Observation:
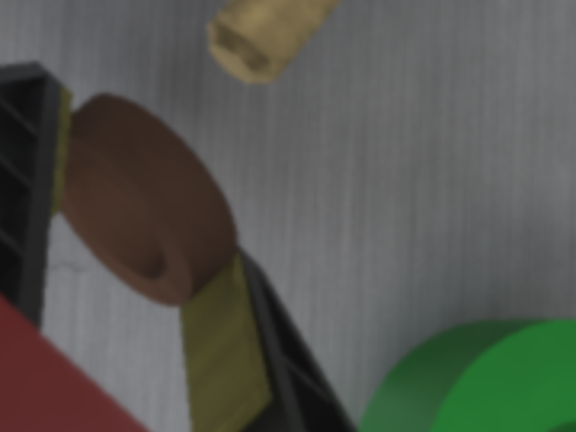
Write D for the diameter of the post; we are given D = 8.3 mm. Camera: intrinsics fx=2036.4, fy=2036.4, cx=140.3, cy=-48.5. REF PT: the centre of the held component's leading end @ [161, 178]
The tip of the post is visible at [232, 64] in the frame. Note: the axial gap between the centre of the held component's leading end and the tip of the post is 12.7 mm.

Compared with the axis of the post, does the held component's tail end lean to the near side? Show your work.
If it were straight, the held component would be seen about 76° from end-on
It's seen about 67° from end-on
Its tail end leans 76 - 67 = 9° to the near side, so its leading end points to the far side
Answer: Yes
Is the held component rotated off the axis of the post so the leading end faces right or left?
Right
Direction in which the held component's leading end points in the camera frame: [0.70, -0.56, 0.44]
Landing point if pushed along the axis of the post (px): [244, 78]
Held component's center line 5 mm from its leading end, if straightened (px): [127, 219]
